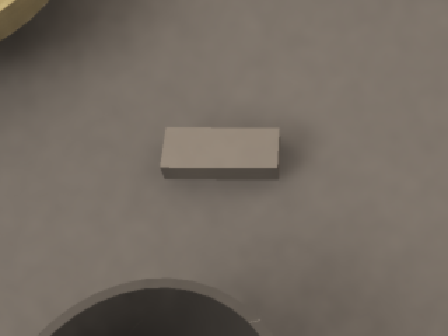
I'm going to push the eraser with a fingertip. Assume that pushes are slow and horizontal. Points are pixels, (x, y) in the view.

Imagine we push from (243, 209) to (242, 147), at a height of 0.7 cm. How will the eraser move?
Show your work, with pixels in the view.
In the view, it goes mostly up.
The center of mass is at (222, 153).
The push's line passes right of the center of mass.
Pushing up, right of the center of mass, turns it counterclockwise.
Answer: It slides, and turns counterclockwise by about 35° (seen from above).
